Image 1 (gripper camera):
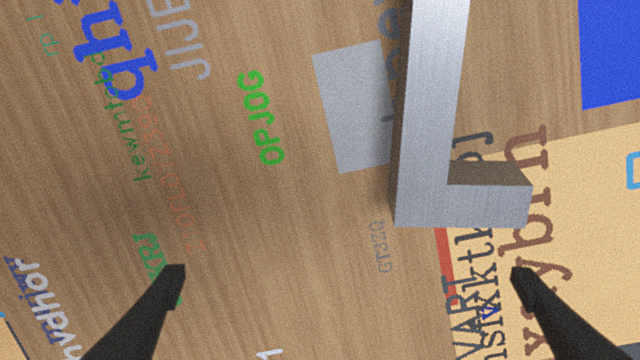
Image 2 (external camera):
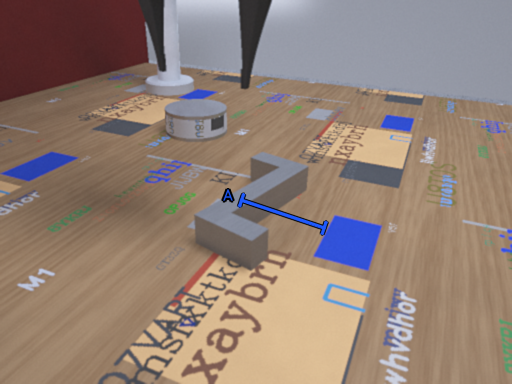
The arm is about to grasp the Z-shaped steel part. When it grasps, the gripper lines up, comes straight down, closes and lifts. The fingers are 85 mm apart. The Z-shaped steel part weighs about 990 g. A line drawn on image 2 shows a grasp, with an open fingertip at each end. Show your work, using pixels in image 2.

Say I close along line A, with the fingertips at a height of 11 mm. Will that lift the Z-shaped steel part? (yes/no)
Open fingertips: (241, 200) and (324, 227)
Way in: clear.
The fingers overlap it by 17 mm from their tips.
Width at the pads: 20 mm
Once gripped, the pads press on it head-on.
Weight: about 990 g
Center of mass: (257, 200), 3 mm horizontally from the middle of where it's gripped
The pads can hold that.
Answer: yes
